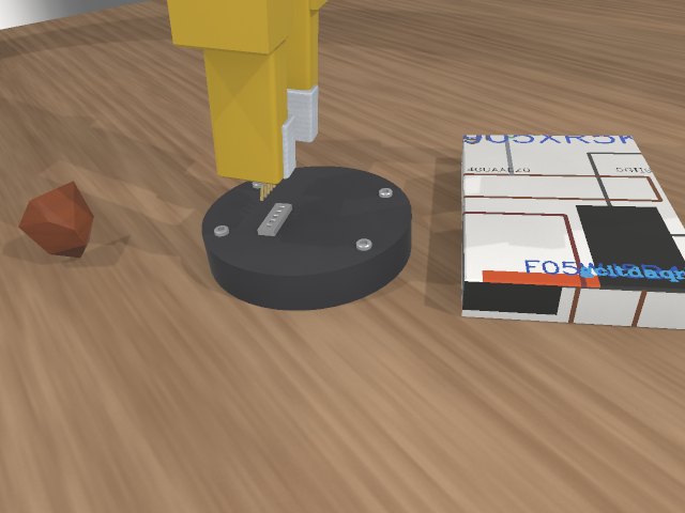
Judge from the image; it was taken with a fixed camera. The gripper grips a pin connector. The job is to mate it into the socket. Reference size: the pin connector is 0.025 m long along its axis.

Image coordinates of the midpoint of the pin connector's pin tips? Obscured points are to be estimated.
(268,193)

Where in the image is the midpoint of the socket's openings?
(275,216)

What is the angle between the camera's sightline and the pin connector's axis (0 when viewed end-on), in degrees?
66

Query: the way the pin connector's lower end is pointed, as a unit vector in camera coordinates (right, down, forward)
[-0.13, 0.85, 0.51]

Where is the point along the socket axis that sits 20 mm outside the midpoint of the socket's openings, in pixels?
(268,170)

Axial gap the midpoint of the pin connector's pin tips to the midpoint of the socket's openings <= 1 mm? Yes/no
no

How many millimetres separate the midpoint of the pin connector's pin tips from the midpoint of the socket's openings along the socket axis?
10.0 mm

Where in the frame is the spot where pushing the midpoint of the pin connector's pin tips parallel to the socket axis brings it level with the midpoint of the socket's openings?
(271,215)

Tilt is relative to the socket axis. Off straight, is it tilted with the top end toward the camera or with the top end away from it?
Top away

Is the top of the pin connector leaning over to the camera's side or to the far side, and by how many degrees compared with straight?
To the far side, 3 degrees.

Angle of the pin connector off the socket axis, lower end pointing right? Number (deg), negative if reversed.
-12

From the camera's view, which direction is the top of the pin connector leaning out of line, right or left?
Right
